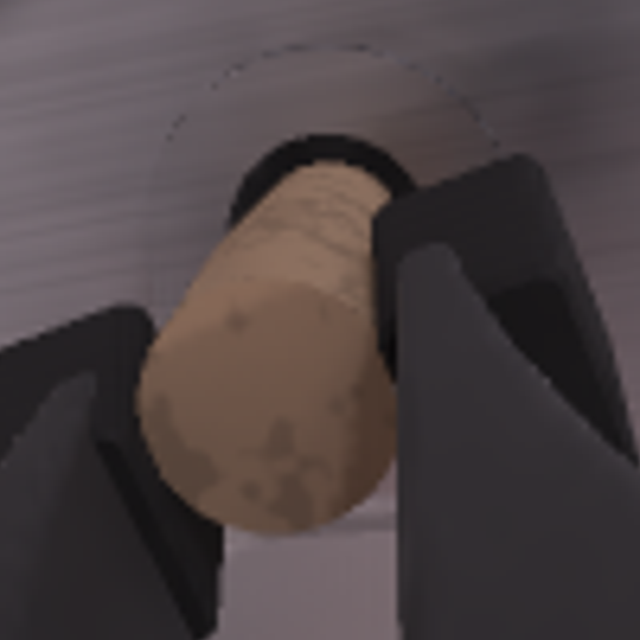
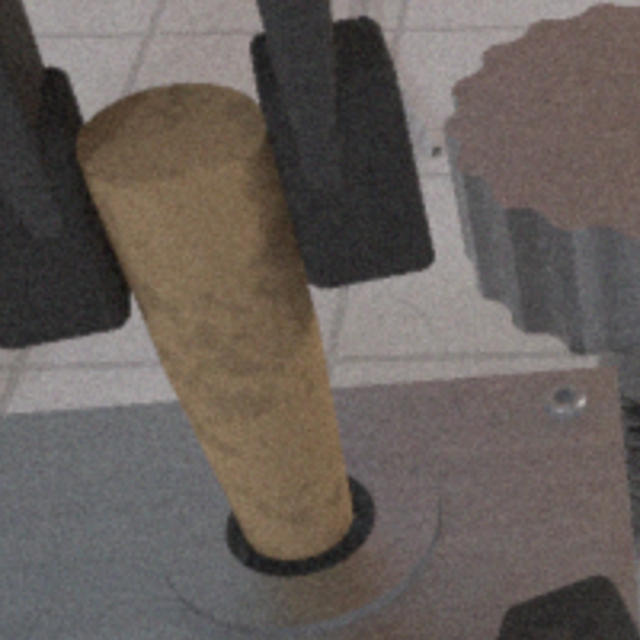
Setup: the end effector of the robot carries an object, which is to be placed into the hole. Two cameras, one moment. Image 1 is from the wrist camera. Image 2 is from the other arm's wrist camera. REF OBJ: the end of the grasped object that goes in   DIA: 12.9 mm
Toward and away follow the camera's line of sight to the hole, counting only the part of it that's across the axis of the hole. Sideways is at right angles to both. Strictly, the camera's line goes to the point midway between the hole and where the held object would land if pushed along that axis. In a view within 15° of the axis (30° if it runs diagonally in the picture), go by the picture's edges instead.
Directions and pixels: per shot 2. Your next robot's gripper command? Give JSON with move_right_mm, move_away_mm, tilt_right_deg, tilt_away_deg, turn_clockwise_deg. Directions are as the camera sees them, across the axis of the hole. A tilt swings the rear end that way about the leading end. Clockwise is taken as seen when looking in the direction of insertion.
{"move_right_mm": 0.1, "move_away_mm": 0.0, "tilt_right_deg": 0, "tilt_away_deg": 0, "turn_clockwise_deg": 0}
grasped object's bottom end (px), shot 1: (330, 233)
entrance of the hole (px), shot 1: (328, 233)
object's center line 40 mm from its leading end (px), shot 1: (273, 401)
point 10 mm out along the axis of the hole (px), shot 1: (317, 266)
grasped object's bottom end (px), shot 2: (299, 520)
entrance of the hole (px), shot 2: (300, 521)
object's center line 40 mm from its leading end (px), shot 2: (177, 150)
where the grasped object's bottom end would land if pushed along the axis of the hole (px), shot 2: (299, 521)
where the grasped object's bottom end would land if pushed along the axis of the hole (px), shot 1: (330, 233)
